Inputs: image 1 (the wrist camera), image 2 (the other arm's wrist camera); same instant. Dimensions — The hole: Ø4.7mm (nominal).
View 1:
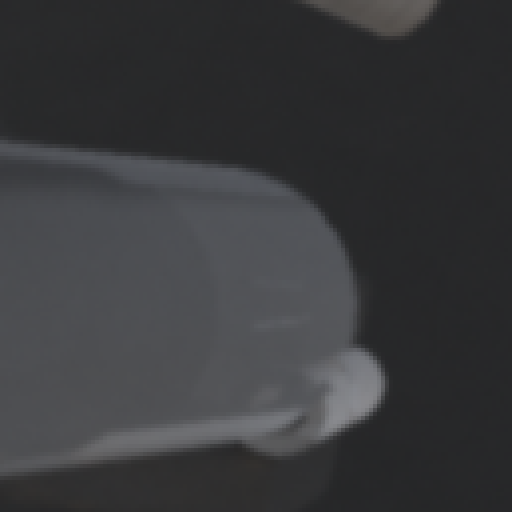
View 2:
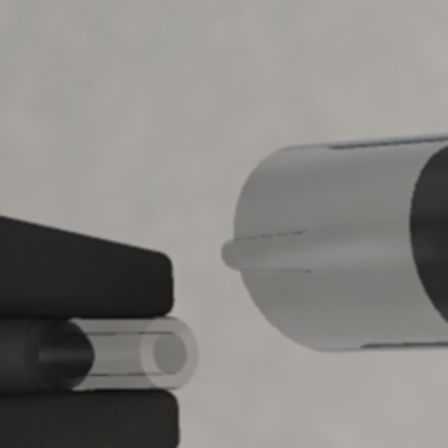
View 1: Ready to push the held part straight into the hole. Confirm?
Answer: No. Tilt the held part's rear end 13.1 degrees right and 3.7 degrees down in the image, pivoting on its leading end. Move the held part 3.5 mm left and 10.3 mm down in the image. Then slide it straight in.

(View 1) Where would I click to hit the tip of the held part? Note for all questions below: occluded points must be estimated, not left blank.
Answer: (295, 303)

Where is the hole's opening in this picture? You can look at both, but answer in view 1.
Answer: (278, 411)

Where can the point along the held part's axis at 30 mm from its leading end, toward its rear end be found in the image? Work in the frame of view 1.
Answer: (79, 307)

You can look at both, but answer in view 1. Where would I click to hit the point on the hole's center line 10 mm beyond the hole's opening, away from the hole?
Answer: (245, 426)

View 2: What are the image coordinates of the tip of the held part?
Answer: (236, 254)

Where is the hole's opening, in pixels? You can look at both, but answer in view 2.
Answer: (170, 353)

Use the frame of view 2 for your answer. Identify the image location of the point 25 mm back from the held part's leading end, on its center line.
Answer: (435, 244)

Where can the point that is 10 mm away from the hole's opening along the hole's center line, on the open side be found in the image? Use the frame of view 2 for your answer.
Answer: (264, 351)

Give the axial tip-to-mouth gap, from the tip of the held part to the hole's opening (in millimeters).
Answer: 6.6 mm

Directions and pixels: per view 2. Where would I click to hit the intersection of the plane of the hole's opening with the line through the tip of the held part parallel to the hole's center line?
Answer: (173, 255)

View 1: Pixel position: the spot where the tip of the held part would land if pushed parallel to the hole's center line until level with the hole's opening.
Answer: (315, 298)

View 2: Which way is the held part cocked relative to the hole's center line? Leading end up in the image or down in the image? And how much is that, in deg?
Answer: Down, 1.3 degrees
